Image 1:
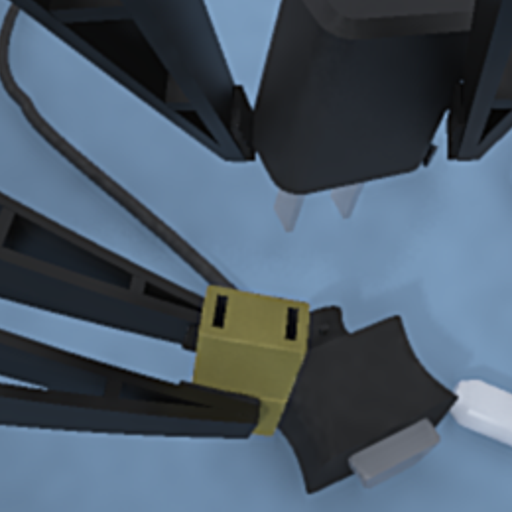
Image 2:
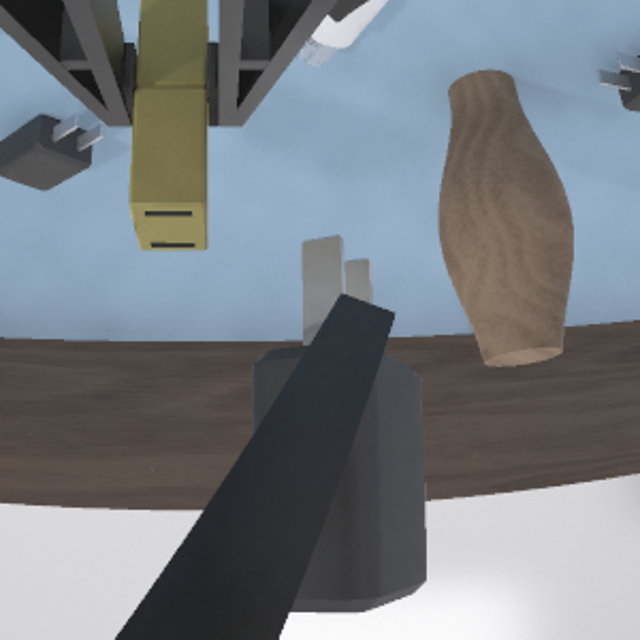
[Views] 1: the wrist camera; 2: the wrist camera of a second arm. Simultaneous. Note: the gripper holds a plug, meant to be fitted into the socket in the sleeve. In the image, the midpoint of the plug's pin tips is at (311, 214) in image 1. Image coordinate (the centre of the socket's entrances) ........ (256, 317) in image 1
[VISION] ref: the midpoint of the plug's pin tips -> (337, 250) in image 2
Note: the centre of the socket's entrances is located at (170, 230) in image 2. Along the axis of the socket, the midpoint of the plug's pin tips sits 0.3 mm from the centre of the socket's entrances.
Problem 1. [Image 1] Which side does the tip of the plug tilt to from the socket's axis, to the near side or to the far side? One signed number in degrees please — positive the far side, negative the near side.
+1

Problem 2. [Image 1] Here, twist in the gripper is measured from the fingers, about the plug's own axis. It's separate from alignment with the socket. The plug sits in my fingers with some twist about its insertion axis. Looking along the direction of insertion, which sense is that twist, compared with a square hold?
Counterclockwise

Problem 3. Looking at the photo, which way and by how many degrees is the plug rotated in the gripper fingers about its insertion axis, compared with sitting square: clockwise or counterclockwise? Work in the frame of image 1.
counterclockwise, 30°

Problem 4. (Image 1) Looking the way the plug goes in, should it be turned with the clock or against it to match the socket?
With it

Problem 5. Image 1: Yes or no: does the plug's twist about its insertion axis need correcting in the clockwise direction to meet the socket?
Yes

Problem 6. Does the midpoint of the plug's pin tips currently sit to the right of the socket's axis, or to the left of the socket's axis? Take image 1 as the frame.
right

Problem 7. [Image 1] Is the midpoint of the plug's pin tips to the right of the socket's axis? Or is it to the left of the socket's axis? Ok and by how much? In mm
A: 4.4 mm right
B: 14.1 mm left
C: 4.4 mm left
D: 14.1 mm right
A

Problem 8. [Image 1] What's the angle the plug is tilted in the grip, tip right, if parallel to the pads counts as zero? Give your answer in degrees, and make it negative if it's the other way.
-18

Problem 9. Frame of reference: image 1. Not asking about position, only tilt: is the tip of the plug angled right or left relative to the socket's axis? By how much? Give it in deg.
left, 1 deg

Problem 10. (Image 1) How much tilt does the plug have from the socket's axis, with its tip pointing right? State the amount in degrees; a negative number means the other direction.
-1

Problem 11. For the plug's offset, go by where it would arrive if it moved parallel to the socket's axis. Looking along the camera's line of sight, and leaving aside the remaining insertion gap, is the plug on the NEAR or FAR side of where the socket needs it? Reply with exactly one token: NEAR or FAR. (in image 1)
FAR

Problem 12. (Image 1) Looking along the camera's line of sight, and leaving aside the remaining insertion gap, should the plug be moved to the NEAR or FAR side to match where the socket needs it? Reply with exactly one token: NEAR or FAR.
NEAR
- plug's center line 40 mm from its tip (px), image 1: (368, 58)
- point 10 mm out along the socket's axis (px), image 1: (264, 285)
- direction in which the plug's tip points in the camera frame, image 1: [-0.29, 0.66, 0.69]
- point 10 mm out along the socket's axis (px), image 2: (169, 294)
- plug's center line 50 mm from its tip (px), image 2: (344, 572)
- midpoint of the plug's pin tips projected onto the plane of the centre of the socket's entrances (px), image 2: (337, 248)
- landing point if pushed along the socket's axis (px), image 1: (311, 215)

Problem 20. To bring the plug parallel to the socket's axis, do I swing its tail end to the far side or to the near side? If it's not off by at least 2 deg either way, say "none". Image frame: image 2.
none

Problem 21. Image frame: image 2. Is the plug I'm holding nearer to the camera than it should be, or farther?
It's farther than it should be.

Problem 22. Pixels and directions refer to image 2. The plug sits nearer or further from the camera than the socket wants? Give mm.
Further, 9.6 mm.
